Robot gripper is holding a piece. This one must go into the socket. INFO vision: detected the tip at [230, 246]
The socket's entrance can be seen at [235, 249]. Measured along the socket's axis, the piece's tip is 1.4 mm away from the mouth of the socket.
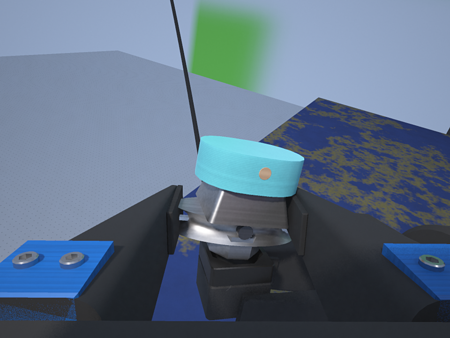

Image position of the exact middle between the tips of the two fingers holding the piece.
[233, 203]

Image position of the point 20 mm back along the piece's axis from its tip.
[240, 202]

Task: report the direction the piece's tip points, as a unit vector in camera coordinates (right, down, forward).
[-0.19, 0.95, 0.24]

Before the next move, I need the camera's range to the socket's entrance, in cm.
13.6 cm

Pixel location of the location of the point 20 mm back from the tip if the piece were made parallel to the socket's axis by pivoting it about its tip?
[236, 201]

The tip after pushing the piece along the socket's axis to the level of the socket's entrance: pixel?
[230, 249]

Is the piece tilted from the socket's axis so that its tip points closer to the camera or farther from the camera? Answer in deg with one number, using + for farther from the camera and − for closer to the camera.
-1

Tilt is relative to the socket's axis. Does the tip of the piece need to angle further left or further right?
Further right

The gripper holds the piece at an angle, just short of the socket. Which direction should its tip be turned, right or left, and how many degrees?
Right, 5 degrees

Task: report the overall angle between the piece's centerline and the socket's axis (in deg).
5
